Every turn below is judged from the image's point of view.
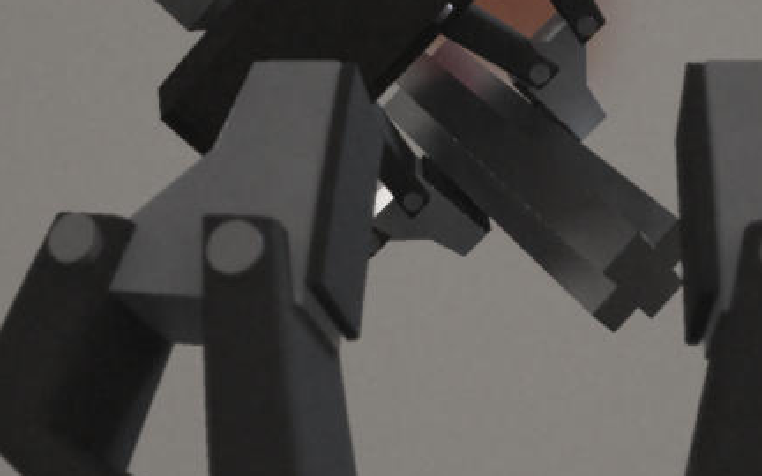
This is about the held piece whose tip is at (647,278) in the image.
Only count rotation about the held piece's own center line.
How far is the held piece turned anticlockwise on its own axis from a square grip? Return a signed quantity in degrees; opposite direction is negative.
-7
